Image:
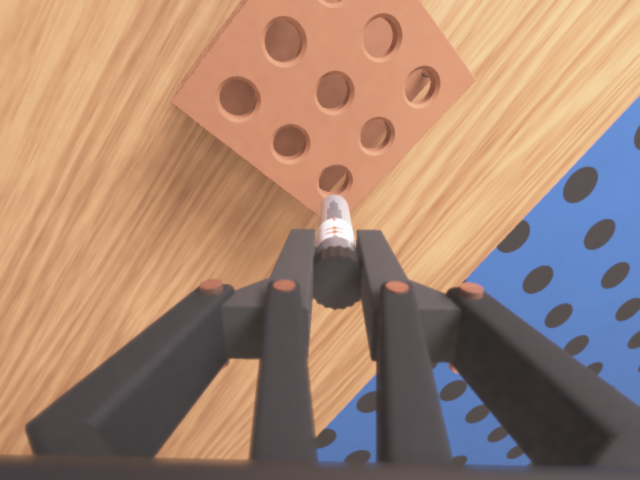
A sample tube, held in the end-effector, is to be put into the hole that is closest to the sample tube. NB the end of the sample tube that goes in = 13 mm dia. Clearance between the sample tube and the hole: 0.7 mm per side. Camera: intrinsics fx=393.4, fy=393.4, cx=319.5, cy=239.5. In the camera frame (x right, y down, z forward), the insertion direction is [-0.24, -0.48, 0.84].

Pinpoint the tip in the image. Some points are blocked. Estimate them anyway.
(333, 208)
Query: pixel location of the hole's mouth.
(334, 182)
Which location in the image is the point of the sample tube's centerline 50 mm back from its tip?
(335, 249)
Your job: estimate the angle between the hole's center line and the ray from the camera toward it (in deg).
27°
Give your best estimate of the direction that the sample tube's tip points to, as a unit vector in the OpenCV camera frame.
[0.02, -0.35, 0.94]
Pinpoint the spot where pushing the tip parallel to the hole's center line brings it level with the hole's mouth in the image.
(327, 199)
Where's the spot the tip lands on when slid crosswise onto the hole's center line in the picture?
(341, 191)
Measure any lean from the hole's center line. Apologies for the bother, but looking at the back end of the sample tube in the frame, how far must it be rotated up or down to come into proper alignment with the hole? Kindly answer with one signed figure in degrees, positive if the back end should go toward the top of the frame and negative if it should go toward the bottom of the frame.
-10°
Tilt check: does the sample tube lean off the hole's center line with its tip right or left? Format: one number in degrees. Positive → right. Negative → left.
15
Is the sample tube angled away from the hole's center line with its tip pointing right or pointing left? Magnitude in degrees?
right, 15°
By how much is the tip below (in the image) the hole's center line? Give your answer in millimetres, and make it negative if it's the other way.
8.0
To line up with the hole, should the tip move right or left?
right
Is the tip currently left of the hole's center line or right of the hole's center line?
left
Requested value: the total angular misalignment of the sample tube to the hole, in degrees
18°
